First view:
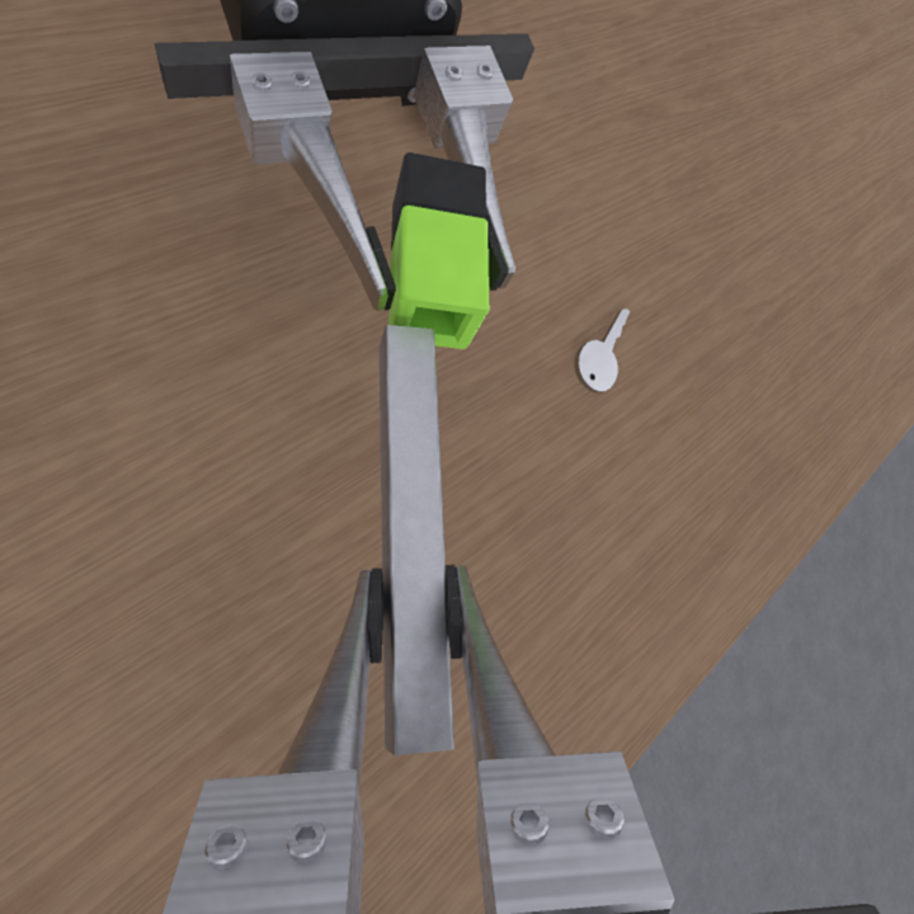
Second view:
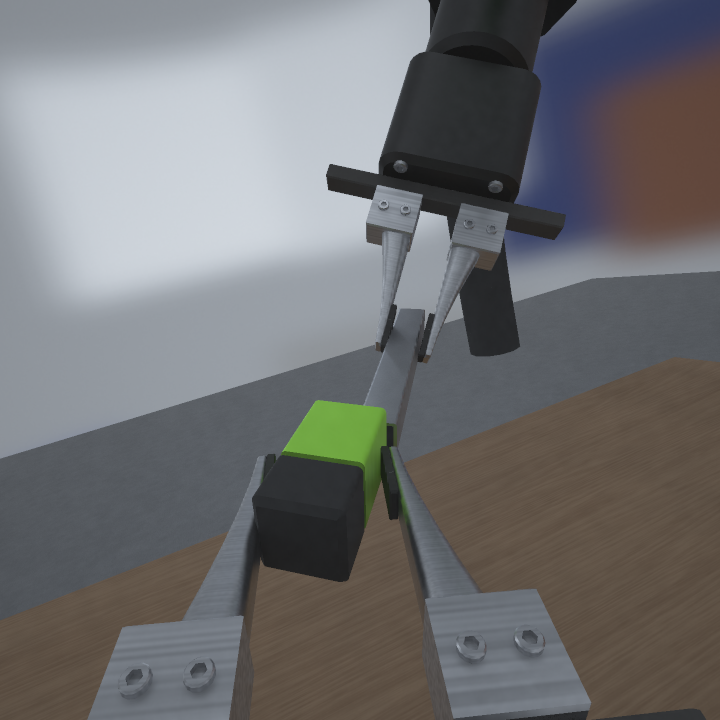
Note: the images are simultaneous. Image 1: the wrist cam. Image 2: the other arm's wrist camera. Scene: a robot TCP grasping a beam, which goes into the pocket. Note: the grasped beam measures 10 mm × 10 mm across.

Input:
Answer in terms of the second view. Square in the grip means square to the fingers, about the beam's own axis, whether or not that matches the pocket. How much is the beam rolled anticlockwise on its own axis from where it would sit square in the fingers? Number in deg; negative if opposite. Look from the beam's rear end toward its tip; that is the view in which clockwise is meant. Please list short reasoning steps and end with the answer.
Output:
Across its tip, its midline runs from x=357, y=436 to x=396, y=440
Square in the fingers, that would run from x=357, y=433 to x=396, y=443
So it's rolled about 12° clockwise
=> -12

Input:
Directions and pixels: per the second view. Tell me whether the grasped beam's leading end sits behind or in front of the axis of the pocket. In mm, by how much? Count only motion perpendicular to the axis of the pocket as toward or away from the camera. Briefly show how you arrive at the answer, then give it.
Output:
The second view: tip at x=376, y=438, pocket at x=351, y=434
The first view: tip at x=406, y=339, pocket at x=436, y=325
Let g be the gap along the axis, d the offset away from the second view's camera, and s the offset to the right in the second view
s ≈ 6.3 mm
In the second view it looks 1.8 mm out along the axis: 0.62 g - 0.79 d + 0.03 s = 1.8
In the first view it looks 2.8 mm out along the axis: 0.87 g + 0.49 d + 0.06 s = 2.8
Solving: g = 2.7 mm, d = 0.1 mm
=> behind, 0.1 mm

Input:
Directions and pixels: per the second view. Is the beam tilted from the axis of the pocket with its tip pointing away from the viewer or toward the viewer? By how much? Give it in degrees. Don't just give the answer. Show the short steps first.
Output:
Tip at x=376, y=438
50 mm back along its center line: x=402, y=351
If it were straight, that would be at x=409, y=354
The difference has a component of 0.7 px toward the viewer
At about 2.63 px/mm, that's 0.7 / 2.63 = 0.3 mm
Its rear end leans asin(0.3 / 50) = 0° that way
=> 0 degrees

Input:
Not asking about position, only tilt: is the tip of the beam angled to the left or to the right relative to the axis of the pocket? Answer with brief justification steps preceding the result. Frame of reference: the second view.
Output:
Tip at x=376, y=438
50 mm back along its center line: x=402, y=351
If it were straight, that would be at x=409, y=354
The difference has a component of 7.4 px to the left
At about 2.95 px/mm, that's 7.4 / 2.95 = 2.5 mm
Its rear end leans asin(2.5 / 50) = 3° that way, so its tip points to the right
=> right
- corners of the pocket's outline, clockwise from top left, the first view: x=416, y=309, x=467, y=316, x=454, y=340, x=407, y=334
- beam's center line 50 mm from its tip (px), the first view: x=413, y=585
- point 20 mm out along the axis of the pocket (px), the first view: x=435, y=416
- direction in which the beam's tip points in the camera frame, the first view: [-0.05, -0.95, 0.31]
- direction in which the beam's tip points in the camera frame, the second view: [-0.21, 0.45, -0.87]
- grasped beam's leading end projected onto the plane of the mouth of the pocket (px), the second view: x=374, y=444
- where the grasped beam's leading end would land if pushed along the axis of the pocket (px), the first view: x=406, y=327
